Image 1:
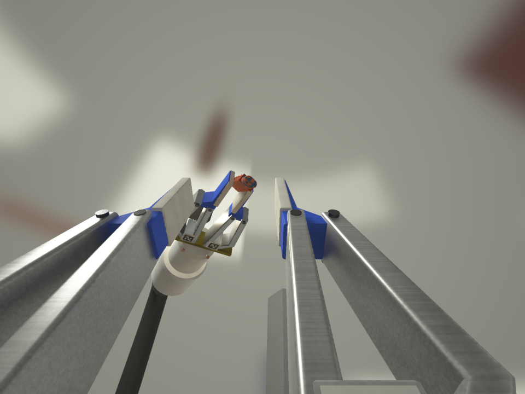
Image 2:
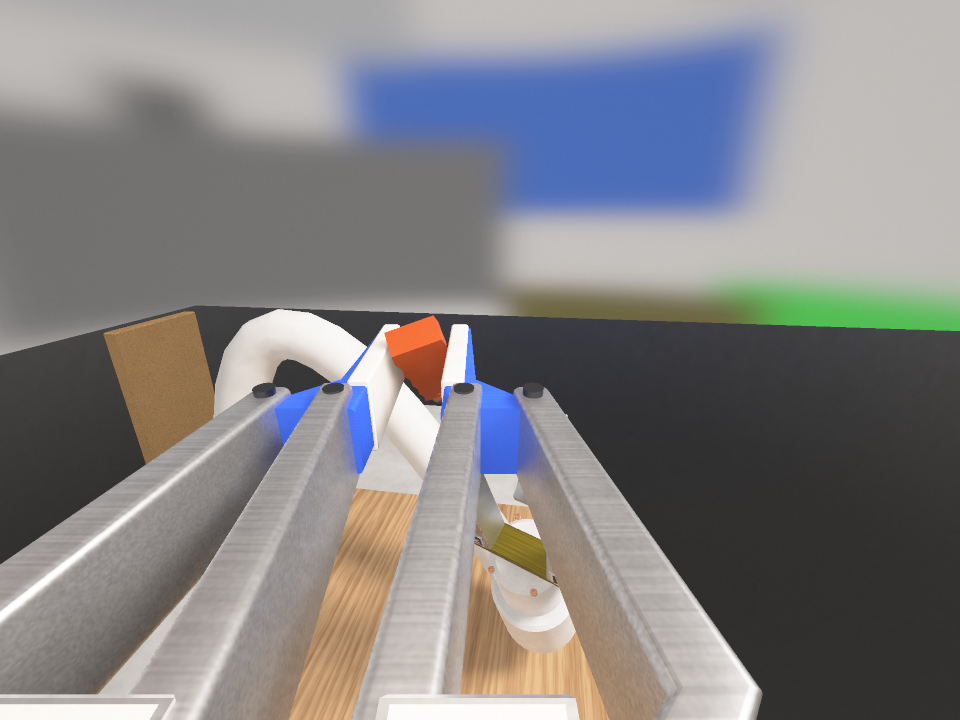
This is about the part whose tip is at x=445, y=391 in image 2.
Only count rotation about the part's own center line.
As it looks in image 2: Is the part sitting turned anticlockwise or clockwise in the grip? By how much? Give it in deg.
anticlockwise, 19.8 degrees
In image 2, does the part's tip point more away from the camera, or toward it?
away
